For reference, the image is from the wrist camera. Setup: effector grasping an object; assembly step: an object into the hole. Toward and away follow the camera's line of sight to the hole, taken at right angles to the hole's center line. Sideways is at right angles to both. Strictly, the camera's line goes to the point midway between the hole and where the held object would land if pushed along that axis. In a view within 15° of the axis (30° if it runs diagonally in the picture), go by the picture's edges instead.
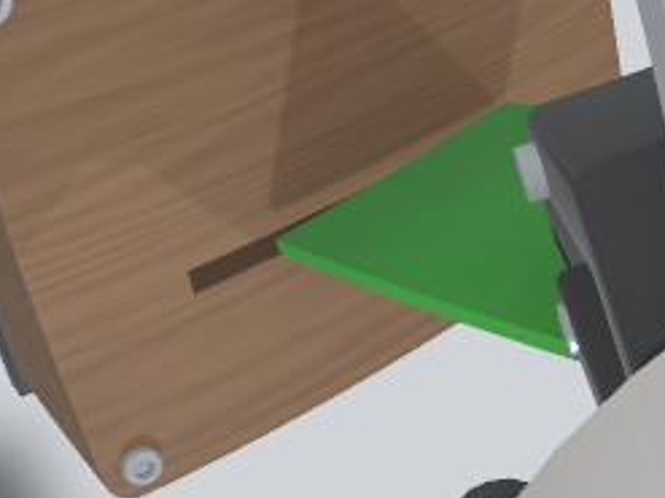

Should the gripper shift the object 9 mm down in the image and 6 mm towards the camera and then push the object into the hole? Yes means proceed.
No. Swing the object's tail end 4.8 degrees down in the image, pivoting on its leading end. Turn it 2.7 degrees clockwise, as seen from its tail end. Then make that move, and push it straight in.
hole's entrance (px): x=333, y=216
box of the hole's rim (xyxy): [189, 142, 456, 294]
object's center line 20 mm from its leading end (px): x=501, y=195
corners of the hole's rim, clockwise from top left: x=189, y=271, x=452, y=142, x=456, y=163, x=195, y=294
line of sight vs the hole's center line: 38.9 degrees
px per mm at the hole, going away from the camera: 5.7
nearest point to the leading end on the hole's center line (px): x=342, y=220
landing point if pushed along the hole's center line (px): x=391, y=170
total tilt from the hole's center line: 5.1 degrees
